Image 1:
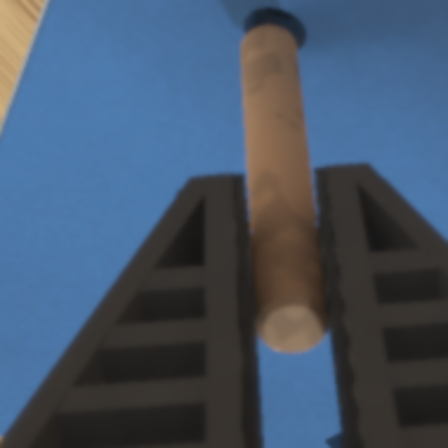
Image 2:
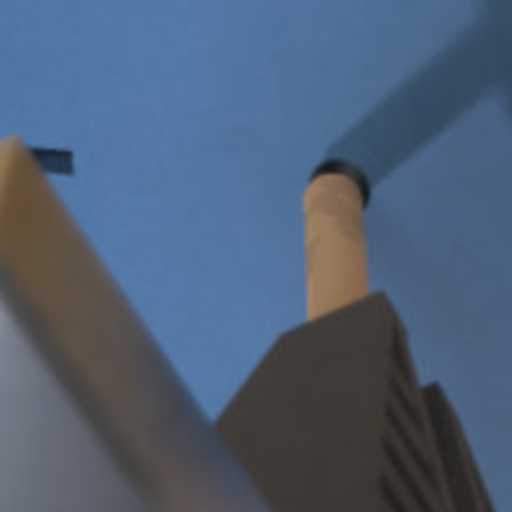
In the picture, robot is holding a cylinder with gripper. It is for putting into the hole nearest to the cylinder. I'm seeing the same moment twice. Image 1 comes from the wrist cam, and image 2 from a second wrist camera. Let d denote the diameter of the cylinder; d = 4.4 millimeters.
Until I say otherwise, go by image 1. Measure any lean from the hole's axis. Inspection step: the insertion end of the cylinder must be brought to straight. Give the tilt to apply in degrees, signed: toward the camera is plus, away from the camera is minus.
17°

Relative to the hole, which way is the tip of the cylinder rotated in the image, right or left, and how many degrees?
Left, 11 degrees

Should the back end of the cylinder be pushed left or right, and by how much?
Left, 11°
